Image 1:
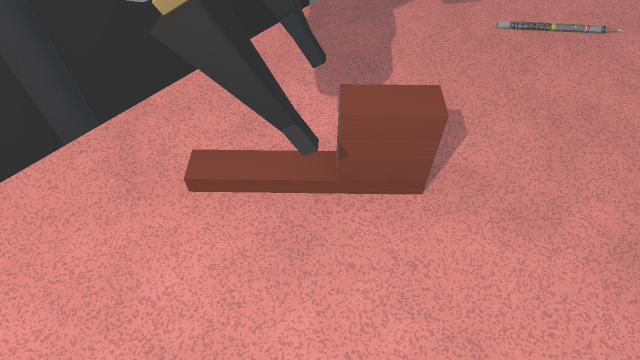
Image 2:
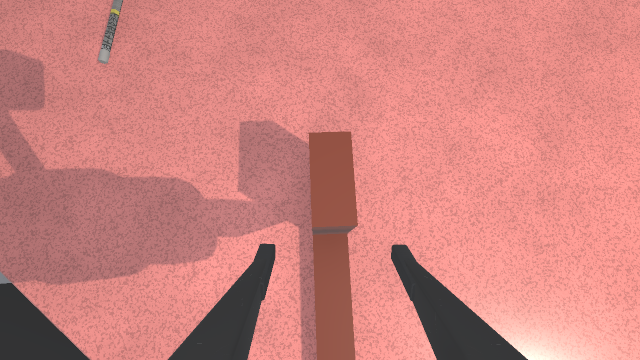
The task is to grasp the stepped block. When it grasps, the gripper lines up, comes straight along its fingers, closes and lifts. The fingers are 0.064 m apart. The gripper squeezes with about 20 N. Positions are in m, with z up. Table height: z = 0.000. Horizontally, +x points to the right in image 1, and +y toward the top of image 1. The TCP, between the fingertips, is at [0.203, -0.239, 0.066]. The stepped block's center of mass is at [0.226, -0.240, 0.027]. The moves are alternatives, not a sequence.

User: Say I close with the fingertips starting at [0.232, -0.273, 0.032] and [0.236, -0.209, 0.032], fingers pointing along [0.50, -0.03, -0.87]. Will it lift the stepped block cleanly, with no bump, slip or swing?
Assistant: Yes

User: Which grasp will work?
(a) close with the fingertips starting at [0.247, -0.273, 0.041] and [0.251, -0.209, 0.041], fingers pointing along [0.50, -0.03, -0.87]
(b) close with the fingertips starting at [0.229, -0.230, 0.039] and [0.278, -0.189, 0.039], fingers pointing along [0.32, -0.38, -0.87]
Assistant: (a)

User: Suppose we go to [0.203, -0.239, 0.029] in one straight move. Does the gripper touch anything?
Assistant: No.

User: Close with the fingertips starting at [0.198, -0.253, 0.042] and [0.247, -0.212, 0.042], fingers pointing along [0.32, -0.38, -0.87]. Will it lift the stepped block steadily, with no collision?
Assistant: No

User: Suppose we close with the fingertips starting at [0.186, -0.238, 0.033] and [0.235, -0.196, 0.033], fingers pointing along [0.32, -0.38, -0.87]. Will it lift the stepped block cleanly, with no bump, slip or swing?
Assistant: No.

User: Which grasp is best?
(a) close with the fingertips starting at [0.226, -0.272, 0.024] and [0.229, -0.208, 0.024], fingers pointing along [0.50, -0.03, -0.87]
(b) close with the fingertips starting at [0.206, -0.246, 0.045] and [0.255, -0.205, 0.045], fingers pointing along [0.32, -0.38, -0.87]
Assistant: (a)

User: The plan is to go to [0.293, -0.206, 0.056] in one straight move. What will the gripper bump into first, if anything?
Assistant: The stepped block

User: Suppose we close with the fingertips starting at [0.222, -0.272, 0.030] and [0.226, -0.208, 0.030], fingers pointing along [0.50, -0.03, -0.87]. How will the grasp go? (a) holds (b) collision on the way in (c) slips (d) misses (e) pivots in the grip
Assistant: a

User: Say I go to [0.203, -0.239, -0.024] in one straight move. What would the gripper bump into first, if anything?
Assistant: The table

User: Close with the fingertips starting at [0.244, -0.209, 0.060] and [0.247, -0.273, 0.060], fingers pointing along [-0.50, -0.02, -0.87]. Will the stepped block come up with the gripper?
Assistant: Yes.

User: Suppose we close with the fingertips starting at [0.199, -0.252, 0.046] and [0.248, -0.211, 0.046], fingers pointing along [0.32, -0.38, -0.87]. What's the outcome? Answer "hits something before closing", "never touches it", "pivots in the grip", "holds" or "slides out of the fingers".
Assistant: slides out of the fingers

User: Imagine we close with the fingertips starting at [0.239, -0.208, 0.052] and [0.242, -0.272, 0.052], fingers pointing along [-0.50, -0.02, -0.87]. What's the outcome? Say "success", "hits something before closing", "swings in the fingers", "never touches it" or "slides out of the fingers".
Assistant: success
